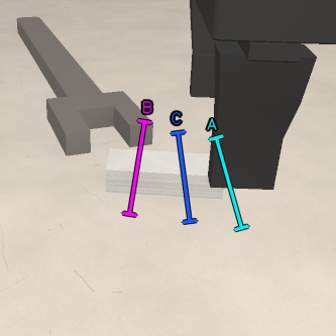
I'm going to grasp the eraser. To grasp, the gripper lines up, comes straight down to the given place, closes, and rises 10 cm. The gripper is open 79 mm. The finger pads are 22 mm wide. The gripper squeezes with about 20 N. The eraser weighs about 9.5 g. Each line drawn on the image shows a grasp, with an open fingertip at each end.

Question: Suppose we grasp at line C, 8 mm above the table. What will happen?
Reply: It's held firmly, and lifts cleanly.
